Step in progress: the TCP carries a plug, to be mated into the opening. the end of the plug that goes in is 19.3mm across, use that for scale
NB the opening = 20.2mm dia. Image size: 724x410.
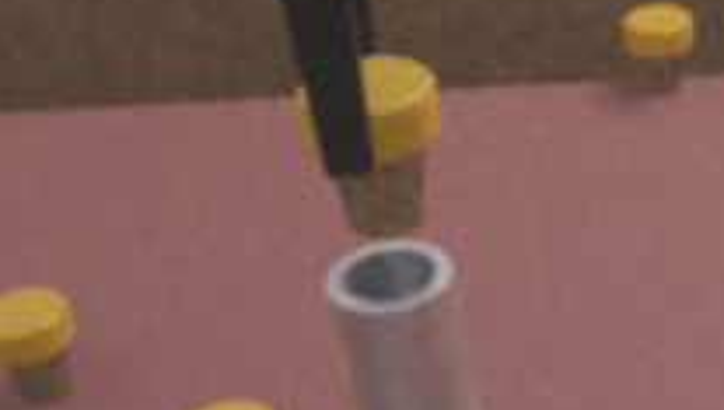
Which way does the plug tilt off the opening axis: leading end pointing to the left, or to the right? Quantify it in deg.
0.0 deg
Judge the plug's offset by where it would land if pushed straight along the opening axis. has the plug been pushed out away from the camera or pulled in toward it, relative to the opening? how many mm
pushed out away from the camera, 4 mm
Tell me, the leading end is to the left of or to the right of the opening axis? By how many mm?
right, 2 mm
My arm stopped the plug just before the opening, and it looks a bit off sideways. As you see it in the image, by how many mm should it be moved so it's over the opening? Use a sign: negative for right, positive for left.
+2 mm
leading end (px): (387, 219)
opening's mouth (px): (388, 274)
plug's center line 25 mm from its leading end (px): (369, 109)
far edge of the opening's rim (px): (384, 250)
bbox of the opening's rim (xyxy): [341, 248, 436, 300]
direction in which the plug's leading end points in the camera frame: [0.08, 0.82, 0.57]
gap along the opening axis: 11 mm
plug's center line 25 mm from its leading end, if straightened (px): (368, 109)
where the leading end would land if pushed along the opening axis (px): (395, 262)
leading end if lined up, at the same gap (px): (381, 230)
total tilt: 0.2 deg
